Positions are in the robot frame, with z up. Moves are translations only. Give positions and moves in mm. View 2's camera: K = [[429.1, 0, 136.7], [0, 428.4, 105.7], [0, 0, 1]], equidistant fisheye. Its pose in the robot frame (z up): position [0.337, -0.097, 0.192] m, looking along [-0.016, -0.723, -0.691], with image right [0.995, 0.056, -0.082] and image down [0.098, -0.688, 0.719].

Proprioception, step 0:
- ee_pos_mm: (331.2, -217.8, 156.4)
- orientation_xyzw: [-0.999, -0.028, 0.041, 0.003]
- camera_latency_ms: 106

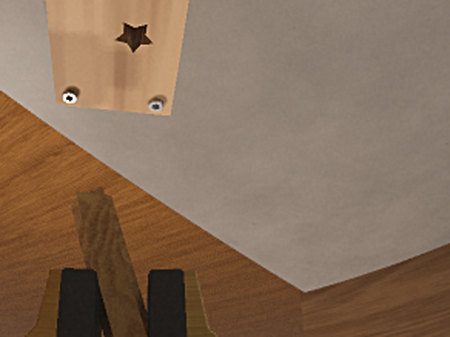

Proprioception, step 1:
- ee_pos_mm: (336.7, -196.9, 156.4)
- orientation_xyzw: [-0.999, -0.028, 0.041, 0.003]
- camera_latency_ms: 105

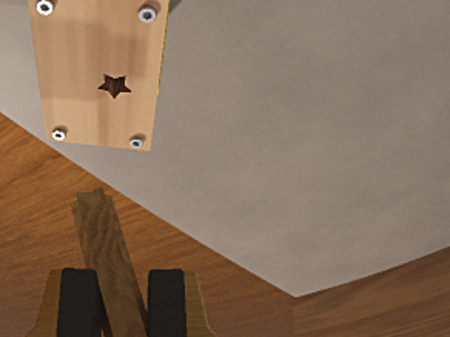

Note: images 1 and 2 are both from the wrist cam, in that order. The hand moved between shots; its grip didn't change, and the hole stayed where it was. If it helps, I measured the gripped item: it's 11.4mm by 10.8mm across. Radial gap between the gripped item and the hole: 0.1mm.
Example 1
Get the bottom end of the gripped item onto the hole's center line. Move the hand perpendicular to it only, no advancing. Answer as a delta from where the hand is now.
(1.3, -0.2, 0.0)

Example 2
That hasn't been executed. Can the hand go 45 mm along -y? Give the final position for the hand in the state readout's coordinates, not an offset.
(336.7, -241.9, 156.4)
